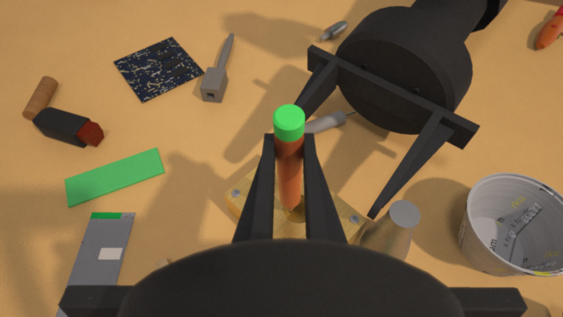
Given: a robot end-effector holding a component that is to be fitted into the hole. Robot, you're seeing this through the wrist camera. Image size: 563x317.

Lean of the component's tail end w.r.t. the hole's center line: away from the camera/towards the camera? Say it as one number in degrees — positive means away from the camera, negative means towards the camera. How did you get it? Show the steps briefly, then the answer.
If it were straight, the component would be seen about 26° from end-on
It's seen about 21° from end-on
Its tail end leans 26 - 21 = 5° towards the camera, so its bottom points away from the camera
Answer: -5

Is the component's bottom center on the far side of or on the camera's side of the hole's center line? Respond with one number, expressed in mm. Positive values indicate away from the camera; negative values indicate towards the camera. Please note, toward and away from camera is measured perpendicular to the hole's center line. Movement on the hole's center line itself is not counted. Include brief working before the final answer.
Bottom at (290, 211), hole at (298, 208)
Gap along the axis ≈ 0.2 mm
Pushed straight in, it lands at (290, 211)
Its miss has a component of 3.8 px towards the camera
Scale that way ≈ 1.53 px/mm
Offset = 3.8 / 1.53 = 2.5 mm
Answer: -2.5

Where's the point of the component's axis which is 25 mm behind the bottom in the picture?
(289, 194)

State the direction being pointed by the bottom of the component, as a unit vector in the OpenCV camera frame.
[0.03, 0.49, 0.87]

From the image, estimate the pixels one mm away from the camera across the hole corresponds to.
1.5
